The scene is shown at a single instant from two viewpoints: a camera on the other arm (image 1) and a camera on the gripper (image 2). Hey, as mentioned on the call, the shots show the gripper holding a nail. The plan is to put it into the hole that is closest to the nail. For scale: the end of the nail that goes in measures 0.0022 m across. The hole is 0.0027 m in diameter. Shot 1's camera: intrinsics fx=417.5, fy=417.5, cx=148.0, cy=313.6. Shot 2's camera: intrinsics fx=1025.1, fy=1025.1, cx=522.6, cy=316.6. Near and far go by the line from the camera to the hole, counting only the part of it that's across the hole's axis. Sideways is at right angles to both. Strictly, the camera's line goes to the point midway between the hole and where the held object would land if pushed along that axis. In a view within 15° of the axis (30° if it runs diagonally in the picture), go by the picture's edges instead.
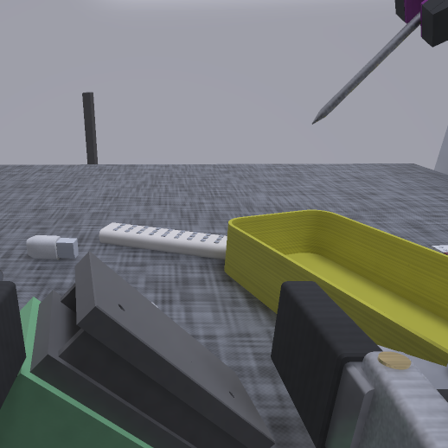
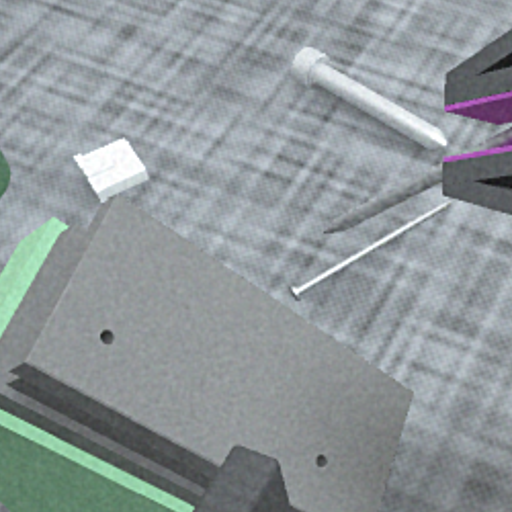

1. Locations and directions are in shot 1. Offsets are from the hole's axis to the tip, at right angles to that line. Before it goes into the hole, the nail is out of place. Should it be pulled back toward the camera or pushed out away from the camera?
Pushed out

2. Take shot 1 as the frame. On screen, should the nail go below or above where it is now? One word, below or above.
above

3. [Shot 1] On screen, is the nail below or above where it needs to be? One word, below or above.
below

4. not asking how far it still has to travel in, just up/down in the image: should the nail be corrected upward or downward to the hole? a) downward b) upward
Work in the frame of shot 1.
b
